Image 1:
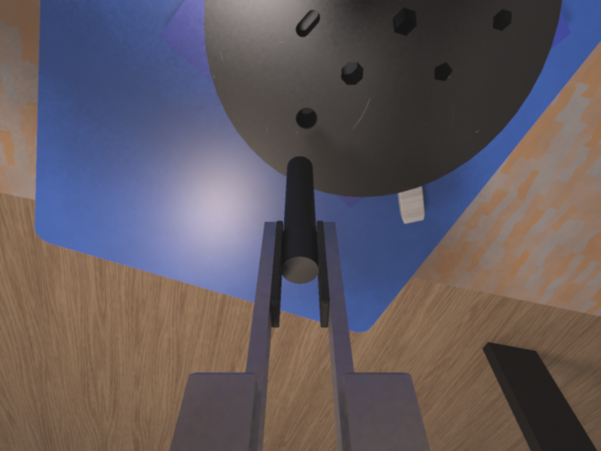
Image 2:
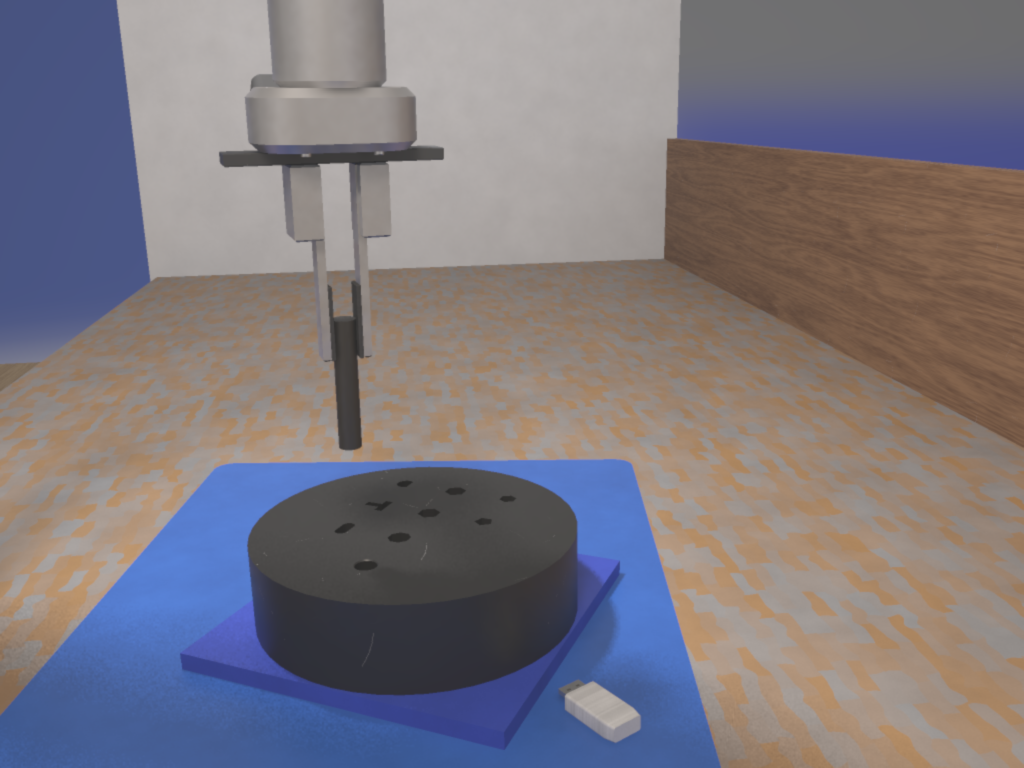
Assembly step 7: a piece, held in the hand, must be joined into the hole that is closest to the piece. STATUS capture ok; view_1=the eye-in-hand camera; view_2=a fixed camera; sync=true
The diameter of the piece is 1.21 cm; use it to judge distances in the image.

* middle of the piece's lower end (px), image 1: [299, 167]
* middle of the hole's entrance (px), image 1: [306, 118]
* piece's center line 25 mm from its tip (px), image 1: [299, 196]
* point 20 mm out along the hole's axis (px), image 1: [307, 130]
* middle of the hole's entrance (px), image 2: [365, 564]
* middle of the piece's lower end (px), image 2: [350, 446]
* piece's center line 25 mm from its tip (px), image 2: [348, 401]
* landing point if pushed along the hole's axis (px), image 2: [358, 566]
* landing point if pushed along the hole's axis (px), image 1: [300, 118]
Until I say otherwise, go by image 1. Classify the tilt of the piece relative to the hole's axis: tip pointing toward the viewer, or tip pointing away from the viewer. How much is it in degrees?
2° toward
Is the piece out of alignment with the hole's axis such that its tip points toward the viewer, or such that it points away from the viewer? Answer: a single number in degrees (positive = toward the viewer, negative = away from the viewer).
+2
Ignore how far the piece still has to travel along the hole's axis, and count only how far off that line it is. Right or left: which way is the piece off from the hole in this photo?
It's off to the left.
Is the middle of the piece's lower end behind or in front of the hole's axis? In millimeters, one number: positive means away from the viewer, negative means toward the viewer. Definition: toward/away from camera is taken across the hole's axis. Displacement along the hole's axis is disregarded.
-0.3
